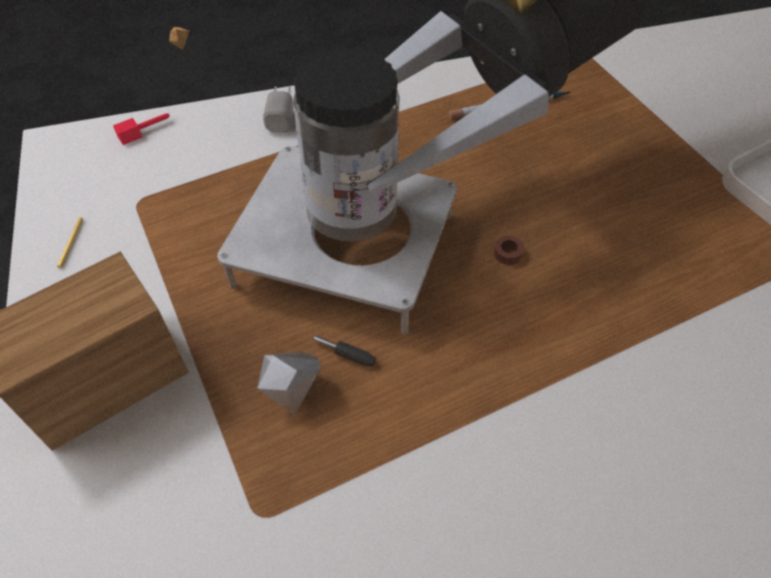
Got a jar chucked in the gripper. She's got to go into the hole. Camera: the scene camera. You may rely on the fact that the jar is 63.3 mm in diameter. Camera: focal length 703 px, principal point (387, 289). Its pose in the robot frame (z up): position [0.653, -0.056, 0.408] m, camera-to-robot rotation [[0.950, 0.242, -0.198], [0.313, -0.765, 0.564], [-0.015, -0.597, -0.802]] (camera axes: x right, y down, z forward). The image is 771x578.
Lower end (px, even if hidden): (351, 209)
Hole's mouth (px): (362, 225)
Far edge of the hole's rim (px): (359, 191)
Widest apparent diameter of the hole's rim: 97 px
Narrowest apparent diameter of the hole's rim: 72 px
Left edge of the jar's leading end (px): (309, 211)
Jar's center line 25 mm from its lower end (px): (350, 183)
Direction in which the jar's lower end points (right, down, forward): [-0.01, 0.62, 0.78]
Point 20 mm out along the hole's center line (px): (361, 206)
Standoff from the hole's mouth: 13 mm
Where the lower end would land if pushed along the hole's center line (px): (352, 222)

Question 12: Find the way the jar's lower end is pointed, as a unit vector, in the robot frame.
[-0.01, -0.04, -1.00]

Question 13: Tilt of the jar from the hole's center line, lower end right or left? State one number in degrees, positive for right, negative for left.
-2

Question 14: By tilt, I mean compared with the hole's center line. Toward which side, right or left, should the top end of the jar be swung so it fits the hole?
left

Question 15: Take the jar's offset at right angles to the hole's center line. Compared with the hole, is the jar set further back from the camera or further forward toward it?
Further back

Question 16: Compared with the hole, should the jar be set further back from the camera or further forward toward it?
Further forward

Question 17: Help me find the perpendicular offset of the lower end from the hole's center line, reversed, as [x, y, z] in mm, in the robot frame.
[7.9, -1.3, 0.0]

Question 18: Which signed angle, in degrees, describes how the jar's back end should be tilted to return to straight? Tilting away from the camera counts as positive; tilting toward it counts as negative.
-2°

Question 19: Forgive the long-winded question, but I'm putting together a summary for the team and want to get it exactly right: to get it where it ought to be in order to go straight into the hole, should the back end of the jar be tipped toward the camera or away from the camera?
Toward
